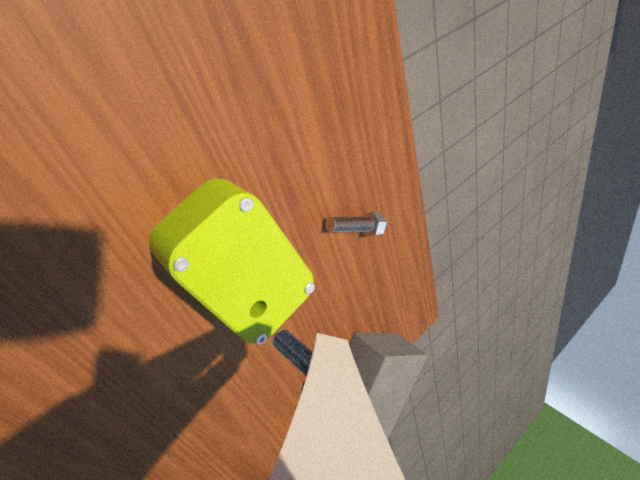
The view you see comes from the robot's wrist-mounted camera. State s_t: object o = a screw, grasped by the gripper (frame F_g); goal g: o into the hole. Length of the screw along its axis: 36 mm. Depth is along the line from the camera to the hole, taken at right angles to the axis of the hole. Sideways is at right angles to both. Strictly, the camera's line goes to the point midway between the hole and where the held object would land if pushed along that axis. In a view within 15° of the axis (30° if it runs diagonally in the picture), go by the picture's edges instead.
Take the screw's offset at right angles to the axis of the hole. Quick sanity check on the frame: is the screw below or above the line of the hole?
Below
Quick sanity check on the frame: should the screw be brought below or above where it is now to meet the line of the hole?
Above
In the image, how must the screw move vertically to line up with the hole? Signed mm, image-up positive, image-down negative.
+2.2 mm
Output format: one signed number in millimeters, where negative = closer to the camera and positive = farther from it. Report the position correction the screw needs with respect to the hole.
2.2
